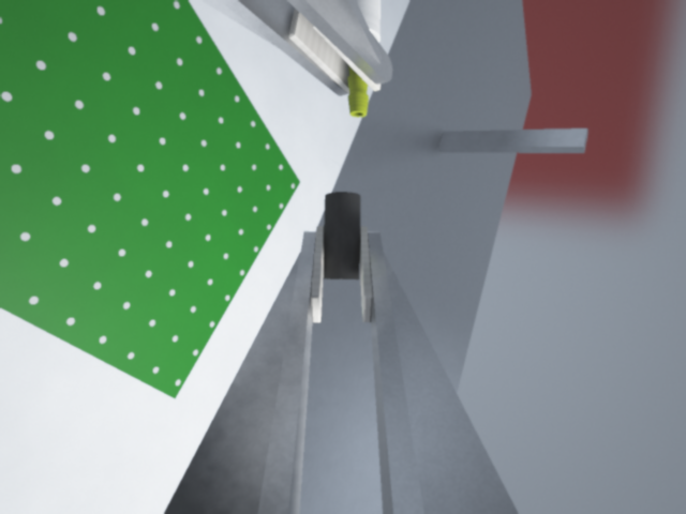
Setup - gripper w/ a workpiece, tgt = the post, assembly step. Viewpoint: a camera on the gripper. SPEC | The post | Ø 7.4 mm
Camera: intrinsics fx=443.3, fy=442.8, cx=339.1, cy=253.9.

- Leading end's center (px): (342, 195)
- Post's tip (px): (358, 114)
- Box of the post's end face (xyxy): [349, 111, 366, 117]
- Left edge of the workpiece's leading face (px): (324, 195)
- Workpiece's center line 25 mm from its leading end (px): (341, 271)

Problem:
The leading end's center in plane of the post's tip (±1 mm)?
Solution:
No
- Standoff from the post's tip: 29.2 mm
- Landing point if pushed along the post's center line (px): (343, 109)

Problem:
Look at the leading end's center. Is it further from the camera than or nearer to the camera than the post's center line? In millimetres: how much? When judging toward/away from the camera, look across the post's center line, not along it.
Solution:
Nearer, 4.7 mm

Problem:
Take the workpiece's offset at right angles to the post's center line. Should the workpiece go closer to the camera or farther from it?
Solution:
Farther

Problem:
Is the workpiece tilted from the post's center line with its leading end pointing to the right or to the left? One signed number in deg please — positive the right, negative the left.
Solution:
1
